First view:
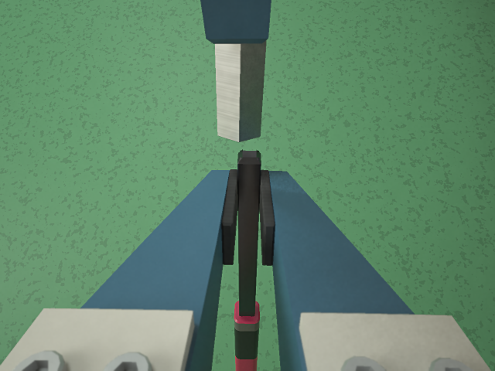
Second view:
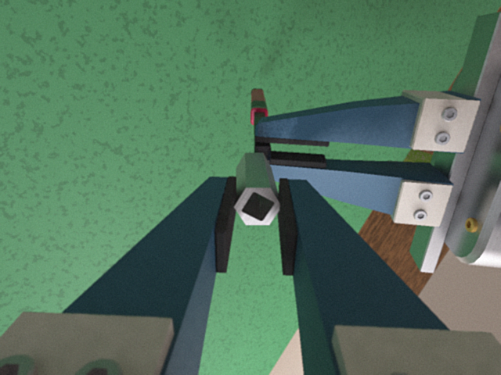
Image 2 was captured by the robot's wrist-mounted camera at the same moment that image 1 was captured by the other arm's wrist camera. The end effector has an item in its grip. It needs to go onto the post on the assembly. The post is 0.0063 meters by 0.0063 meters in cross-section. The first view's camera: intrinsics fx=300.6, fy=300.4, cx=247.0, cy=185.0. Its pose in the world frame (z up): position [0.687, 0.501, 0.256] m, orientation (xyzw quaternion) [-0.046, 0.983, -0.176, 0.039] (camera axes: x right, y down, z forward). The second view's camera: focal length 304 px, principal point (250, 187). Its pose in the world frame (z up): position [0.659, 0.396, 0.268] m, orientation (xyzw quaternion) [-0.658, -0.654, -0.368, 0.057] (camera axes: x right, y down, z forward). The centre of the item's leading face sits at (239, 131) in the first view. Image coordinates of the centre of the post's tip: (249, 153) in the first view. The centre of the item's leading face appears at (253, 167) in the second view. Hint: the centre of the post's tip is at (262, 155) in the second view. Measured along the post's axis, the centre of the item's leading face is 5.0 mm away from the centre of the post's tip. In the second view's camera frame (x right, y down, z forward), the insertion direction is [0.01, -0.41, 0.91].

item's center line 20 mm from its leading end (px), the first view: (240, 51)
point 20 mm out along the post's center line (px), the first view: (250, 77)
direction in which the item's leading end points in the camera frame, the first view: [-0.03, 0.80, 0.60]
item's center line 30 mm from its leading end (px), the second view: (257, 203)
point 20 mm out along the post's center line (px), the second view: (264, 175)
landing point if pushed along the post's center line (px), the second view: (253, 162)
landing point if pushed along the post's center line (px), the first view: (239, 148)
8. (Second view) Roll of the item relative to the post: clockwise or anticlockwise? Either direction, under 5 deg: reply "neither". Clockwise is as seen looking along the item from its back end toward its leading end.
clockwise
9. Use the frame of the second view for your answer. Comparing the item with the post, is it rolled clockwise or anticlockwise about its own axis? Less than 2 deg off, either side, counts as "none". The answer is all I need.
clockwise
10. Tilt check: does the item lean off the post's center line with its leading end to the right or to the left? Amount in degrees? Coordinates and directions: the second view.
left, 2 deg
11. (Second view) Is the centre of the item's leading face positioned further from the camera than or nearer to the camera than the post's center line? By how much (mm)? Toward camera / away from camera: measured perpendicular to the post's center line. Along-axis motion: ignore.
further, 2.6 mm
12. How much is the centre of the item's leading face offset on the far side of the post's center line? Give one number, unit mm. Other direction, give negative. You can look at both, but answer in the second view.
2.6
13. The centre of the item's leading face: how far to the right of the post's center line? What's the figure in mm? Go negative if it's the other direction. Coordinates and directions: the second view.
-3.4
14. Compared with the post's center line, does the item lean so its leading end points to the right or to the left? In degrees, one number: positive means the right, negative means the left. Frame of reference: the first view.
-1
